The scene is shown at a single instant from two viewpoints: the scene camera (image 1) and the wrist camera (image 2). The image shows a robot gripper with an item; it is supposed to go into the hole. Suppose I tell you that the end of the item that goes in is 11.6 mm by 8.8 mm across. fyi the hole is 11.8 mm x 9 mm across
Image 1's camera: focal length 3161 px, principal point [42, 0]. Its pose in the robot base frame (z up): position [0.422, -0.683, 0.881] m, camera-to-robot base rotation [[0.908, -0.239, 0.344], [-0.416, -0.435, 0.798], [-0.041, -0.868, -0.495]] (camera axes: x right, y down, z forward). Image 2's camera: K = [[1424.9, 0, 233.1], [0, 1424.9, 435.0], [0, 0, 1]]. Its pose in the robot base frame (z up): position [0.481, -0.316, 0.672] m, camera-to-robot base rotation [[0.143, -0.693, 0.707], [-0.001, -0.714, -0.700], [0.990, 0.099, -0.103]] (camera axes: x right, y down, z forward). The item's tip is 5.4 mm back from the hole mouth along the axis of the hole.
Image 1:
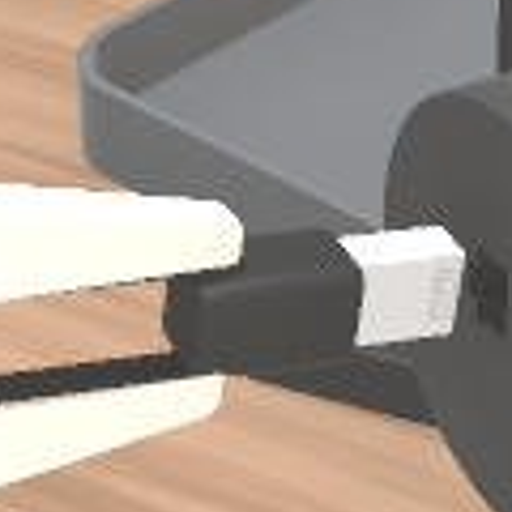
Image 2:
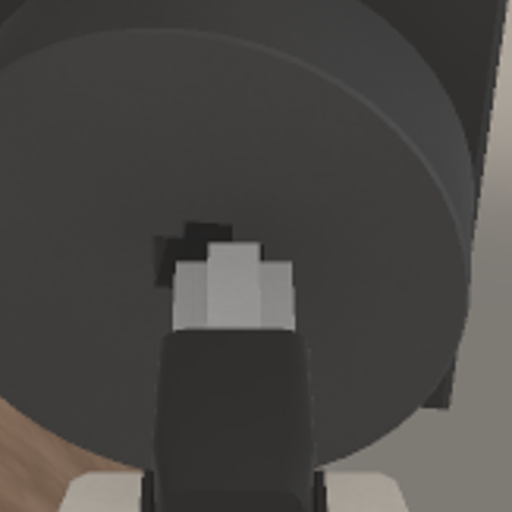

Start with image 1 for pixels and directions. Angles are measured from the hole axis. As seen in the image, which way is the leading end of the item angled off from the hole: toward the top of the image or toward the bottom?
bottom
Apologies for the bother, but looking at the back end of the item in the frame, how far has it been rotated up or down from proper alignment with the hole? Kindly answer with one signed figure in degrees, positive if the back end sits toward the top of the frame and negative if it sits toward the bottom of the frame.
+8.7°
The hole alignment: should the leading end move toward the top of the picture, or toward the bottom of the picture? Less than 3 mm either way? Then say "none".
Down
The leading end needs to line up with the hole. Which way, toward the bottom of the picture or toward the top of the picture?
Down
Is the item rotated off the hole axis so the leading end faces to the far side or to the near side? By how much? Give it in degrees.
2.4° to the far side
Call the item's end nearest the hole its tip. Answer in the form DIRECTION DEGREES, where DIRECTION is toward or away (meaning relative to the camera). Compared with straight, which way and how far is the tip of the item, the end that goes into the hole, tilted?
away 2.4
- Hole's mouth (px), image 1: [491, 298]
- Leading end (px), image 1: [447, 279]
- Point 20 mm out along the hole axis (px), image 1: [351, 342]
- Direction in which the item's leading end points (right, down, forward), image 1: [0.93, -0.08, 0.36]
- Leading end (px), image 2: [233, 287]
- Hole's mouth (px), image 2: [207, 266]
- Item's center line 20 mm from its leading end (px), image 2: [233, 413]
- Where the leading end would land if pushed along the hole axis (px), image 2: [241, 255]
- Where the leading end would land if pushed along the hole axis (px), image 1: [484, 267]
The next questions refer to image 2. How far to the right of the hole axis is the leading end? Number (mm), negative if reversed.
3.1
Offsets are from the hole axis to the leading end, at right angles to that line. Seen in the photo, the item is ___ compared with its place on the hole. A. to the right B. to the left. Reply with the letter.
A
